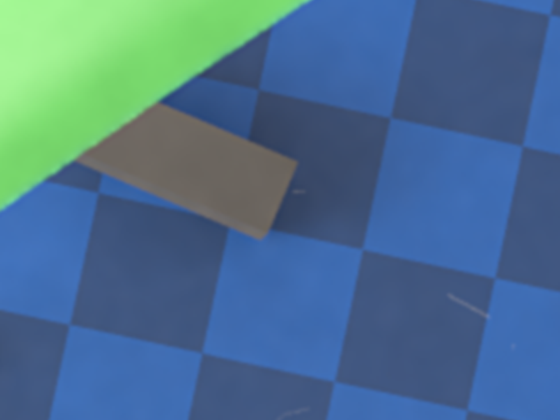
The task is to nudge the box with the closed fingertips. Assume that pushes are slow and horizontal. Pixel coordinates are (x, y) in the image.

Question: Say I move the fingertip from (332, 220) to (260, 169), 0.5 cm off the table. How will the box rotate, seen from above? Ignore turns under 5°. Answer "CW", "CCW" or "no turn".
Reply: CCW
